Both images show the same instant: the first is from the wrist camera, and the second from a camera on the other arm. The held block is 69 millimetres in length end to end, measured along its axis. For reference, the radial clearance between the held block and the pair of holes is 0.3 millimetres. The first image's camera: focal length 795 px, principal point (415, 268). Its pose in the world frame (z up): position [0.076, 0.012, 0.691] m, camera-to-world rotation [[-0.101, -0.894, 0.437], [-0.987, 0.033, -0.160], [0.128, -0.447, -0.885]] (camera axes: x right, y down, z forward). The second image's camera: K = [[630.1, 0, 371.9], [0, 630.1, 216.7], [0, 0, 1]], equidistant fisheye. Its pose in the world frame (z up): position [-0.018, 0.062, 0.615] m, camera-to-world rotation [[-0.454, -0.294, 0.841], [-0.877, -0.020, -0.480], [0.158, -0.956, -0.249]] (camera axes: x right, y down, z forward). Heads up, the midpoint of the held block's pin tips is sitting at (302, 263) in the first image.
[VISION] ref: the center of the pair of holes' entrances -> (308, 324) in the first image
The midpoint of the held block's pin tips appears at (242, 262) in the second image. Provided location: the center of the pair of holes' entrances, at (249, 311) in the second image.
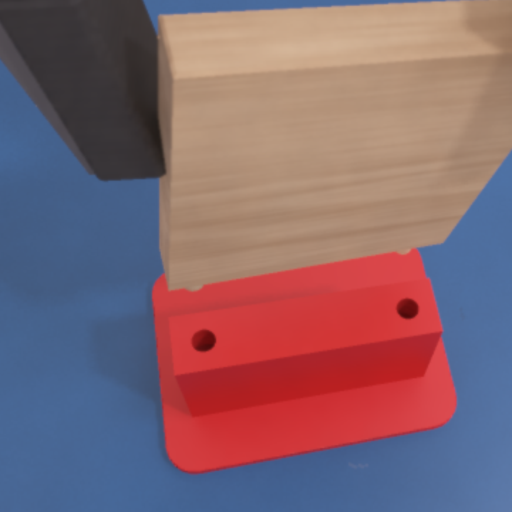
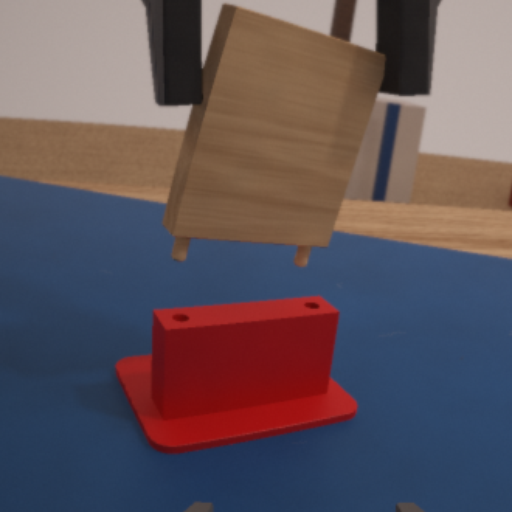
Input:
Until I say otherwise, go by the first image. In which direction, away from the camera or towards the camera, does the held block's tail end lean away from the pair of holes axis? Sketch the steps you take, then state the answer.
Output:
Tip at (302, 263)
50 mm back along its center line: (358, 118)
If it were straight, that would be at (302, 98)
The difference has a component of 14.8 px towards the camera
At about 5.82 px/mm, that's 14.8 / 5.82 = 2.5 mm
Its tail end leans asin(2.5 / 50) = 3° that way, so its tip points away from the camera
=> towards
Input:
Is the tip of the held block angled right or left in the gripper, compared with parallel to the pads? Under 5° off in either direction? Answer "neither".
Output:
left
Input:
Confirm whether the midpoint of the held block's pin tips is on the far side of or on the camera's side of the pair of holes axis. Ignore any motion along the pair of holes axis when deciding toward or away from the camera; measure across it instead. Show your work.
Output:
The first image: tip at (302, 263), pair of holes at (308, 324)
The second image: tip at (242, 262), pair of holes at (249, 311)
Let g be the gap along the axis, d the offset away from the first image's camera, and s the offset to the right in the first image
s ≈ -1.4 mm
In the first image it looks 11.8 mm out along the axis: 0.38 g + 0.92 d + 0.01 s = 11.8
In the second image it looks 13.9 mm out along the axis: 0.91 g + 0.4 d + 0.11 s = 13.9
Solving: g = 12.0 mm, d = 7.9 mm
=> far side
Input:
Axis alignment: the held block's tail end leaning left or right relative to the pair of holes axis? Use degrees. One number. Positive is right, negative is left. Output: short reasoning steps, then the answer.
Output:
Tip at (302, 263)
50 mm back along its center line: (358, 118)
If it were straight, that would be at (302, 98)
The difference has a component of 55.3 px right
At about 7.27 px/mm, that's 55.3 / 7.27 = 7.6 mm
Its tail end leans asin(7.6 / 50) = 9° that way, so its tip points left
=> 9
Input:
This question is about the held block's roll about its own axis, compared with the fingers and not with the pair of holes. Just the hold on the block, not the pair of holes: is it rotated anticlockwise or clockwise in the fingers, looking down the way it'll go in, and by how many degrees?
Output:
Anticlockwise, 14°
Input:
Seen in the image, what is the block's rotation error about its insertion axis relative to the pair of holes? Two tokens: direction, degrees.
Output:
anticlockwise 5
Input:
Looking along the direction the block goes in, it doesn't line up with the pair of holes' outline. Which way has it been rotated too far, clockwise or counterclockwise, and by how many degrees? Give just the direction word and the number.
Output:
counterclockwise 5
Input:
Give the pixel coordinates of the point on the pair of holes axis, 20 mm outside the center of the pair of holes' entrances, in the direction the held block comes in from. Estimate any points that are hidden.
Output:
(309, 281)
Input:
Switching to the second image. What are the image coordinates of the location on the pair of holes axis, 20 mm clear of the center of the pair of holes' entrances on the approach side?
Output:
(256, 245)
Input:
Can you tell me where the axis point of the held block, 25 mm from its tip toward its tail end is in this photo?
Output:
(265, 181)
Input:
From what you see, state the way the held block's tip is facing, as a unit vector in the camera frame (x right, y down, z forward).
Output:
[-0.31, 0.92, 0.22]
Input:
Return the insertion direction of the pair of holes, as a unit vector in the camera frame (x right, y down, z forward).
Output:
[-0.16, 0.96, 0.25]
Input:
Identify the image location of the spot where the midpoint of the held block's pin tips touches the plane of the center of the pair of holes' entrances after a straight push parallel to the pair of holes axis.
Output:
(238, 300)
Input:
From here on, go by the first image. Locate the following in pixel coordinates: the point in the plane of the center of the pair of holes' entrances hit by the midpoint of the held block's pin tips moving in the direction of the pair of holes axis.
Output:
(301, 289)
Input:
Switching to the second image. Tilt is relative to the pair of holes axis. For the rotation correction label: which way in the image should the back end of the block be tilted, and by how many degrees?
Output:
Left, 9°
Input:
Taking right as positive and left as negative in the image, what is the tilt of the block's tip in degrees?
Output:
-9°
